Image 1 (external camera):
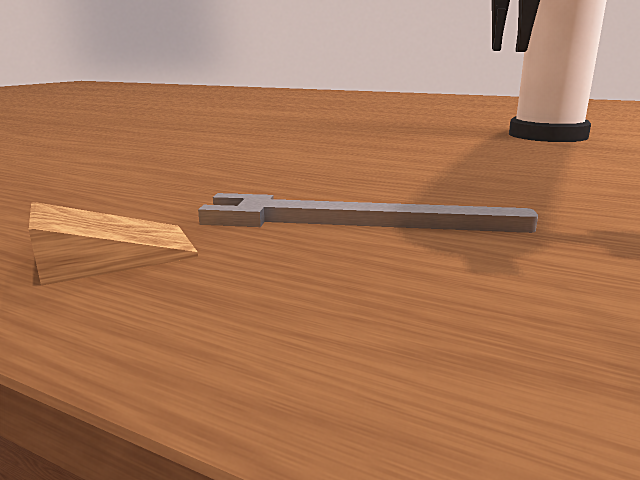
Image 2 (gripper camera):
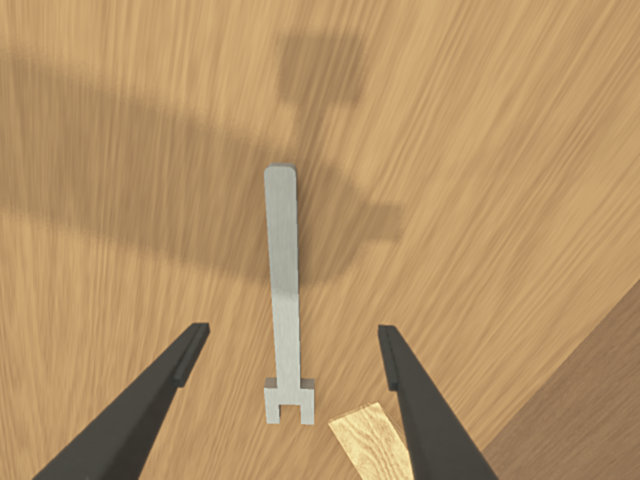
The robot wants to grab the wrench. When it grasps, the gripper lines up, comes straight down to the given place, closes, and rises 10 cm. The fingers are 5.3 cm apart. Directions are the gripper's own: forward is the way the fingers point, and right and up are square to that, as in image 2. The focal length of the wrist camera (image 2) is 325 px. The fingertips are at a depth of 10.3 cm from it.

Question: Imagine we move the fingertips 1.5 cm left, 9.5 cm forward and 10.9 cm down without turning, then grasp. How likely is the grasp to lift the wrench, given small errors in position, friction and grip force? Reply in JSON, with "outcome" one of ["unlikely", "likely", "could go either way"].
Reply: {"outcome": "likely"}
